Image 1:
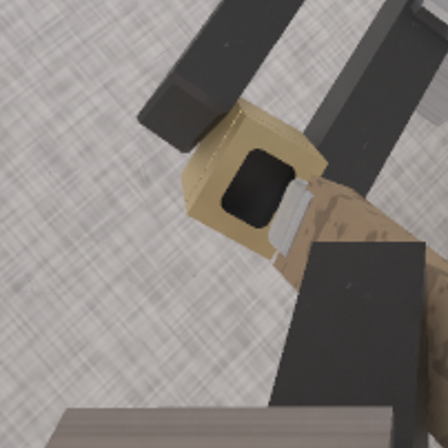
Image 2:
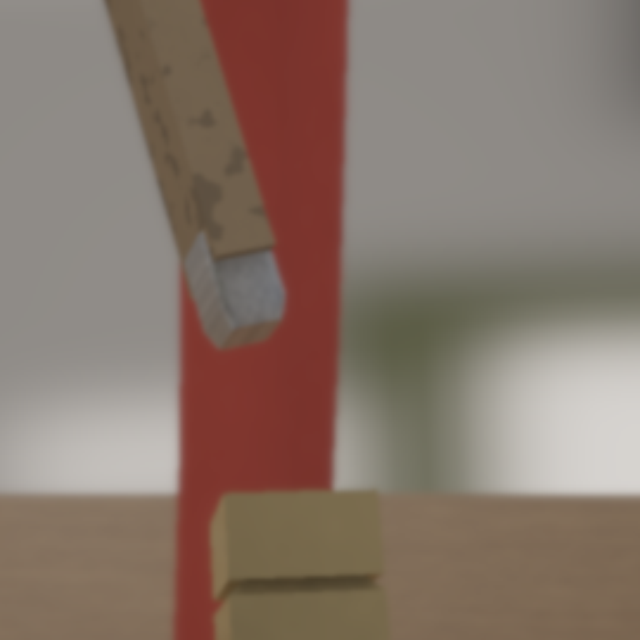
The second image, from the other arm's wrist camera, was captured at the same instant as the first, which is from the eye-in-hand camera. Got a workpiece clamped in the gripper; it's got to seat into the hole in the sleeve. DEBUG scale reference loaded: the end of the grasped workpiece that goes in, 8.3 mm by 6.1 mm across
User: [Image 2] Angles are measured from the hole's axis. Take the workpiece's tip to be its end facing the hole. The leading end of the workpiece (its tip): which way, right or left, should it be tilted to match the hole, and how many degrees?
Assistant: Left, 13°
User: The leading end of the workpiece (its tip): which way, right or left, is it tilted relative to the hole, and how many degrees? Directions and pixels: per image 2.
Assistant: Right, 13°
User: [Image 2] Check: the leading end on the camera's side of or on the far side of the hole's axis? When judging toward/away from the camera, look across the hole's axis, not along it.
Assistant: Camera's side
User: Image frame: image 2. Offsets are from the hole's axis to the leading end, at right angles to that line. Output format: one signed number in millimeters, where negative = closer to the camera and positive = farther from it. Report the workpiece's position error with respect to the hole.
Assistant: -1.9
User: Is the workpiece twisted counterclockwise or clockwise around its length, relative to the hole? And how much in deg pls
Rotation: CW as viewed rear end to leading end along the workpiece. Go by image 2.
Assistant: Counterclockwise, 8 degrees
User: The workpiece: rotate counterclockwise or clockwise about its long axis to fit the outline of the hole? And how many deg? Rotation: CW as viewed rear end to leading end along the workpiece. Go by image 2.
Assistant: Clockwise, 8 degrees
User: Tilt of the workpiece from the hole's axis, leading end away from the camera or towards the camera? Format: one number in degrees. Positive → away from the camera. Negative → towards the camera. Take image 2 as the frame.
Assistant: 3
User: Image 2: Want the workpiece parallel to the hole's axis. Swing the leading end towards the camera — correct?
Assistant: Yes
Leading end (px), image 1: (296, 211)
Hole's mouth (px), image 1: (258, 188)
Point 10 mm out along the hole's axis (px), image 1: (265, 203)
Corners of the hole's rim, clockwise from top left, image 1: (253, 144), (300, 170), (263, 232), (216, 206)
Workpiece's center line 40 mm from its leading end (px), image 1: (433, 335)
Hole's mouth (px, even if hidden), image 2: (289, 507)
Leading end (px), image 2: (250, 334)
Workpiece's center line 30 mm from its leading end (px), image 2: (162, 42)
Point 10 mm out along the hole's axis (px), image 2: (282, 397)
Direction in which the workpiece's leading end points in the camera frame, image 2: [0.28, 0.93, -0.24]
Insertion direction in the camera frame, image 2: [0.05, 0.96, -0.29]
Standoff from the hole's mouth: 15.6 mm
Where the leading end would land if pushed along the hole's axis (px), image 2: (259, 505)
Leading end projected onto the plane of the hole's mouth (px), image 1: (282, 188)
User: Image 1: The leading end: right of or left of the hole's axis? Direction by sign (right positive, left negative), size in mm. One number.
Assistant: 3.2
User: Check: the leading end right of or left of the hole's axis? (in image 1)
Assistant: Right
